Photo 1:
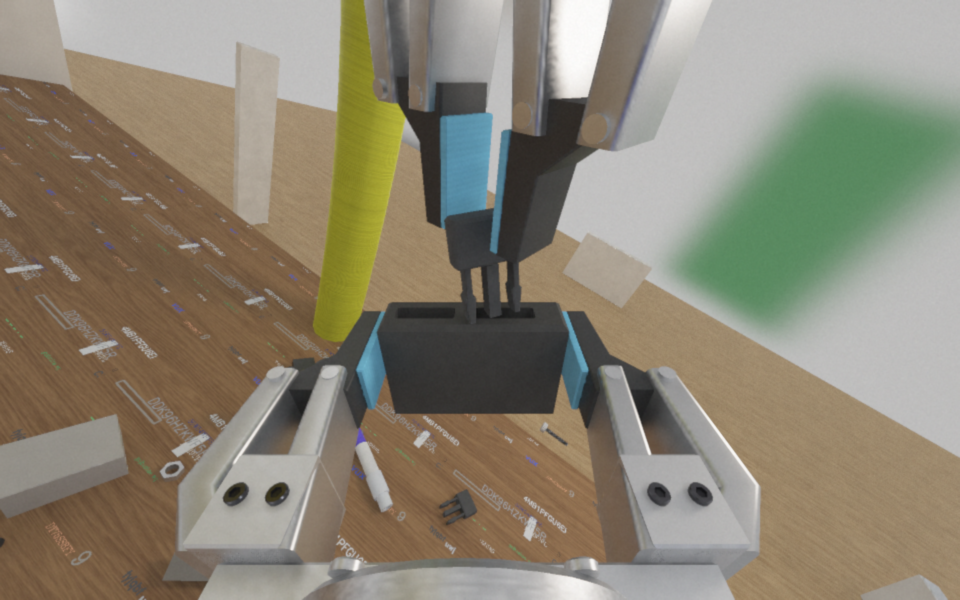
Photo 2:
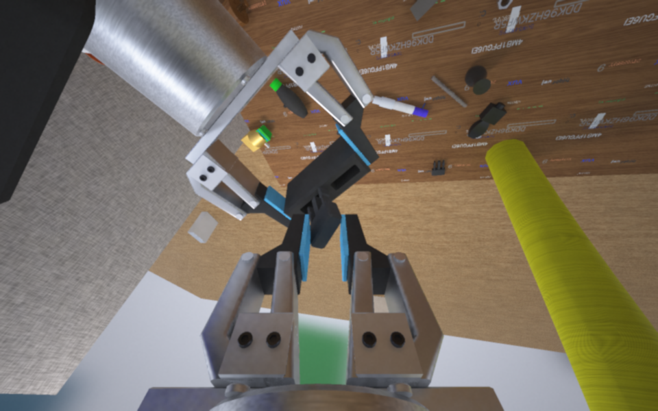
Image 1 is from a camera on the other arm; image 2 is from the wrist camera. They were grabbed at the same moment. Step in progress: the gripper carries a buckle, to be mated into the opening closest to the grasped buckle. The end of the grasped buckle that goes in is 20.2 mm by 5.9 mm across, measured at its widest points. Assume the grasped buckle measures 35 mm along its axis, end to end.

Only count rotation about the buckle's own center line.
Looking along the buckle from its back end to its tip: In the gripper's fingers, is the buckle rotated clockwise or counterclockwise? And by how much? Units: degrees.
28 deg clockwise
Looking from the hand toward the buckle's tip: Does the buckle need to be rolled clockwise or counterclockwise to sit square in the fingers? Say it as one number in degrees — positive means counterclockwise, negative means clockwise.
28
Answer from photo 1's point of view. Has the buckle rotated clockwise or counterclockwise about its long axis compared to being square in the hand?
Clockwise
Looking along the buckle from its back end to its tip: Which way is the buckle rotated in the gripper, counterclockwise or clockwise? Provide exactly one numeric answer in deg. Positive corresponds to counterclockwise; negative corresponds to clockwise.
-28
